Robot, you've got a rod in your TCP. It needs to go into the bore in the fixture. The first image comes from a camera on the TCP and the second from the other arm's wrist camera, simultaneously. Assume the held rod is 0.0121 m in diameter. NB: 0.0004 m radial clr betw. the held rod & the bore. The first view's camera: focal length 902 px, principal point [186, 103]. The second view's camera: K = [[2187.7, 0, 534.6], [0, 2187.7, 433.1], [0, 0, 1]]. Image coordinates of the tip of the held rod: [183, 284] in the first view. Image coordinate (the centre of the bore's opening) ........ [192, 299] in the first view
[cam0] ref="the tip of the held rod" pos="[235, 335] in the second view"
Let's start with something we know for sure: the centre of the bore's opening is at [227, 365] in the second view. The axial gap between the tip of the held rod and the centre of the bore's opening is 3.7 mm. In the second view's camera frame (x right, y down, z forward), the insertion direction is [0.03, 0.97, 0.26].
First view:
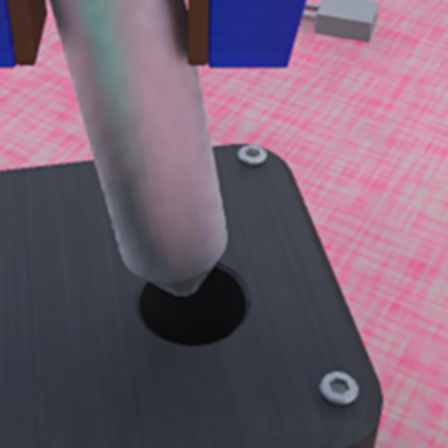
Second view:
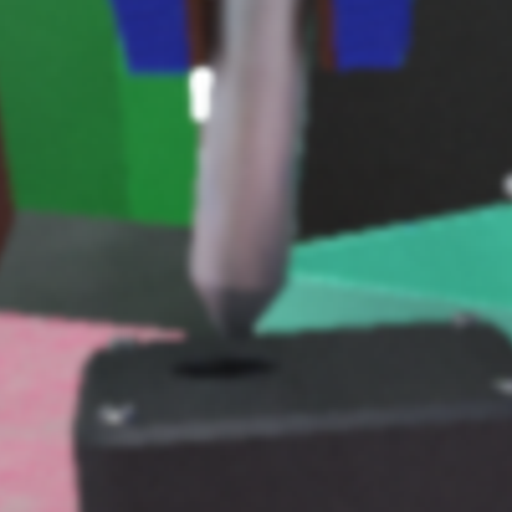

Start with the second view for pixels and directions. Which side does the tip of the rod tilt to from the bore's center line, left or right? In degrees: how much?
9 degrees left

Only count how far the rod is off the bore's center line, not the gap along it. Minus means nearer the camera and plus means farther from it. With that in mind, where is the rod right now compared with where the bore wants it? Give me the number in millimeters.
+1 mm

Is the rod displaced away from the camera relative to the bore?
Yes

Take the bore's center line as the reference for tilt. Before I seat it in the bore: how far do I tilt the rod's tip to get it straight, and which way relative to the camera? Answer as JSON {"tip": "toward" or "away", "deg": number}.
{"tip": "toward", "deg": 2}

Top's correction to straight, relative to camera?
2° away from the camera.
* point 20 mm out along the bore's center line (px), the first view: [193, 172]
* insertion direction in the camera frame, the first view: [0.00, 0.80, 0.60]
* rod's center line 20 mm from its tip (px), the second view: [248, 175]
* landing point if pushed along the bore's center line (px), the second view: [237, 363]
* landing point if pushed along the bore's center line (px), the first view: [184, 305]
